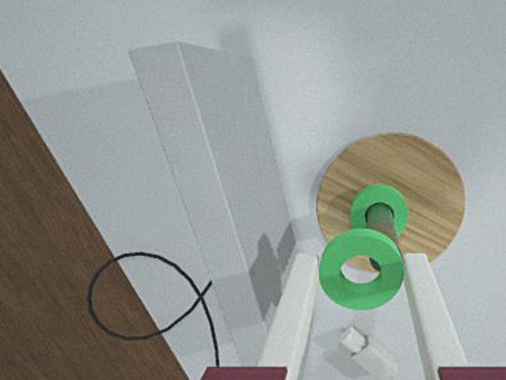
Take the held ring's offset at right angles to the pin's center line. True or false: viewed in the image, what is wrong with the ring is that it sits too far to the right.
False
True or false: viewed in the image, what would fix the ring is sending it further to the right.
True
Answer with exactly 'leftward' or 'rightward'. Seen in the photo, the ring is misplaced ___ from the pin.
leftward
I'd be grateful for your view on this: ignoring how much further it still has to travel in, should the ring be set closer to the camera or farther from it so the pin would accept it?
farther
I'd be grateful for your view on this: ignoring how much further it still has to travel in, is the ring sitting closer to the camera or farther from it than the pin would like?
closer
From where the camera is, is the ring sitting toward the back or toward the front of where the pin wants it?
front
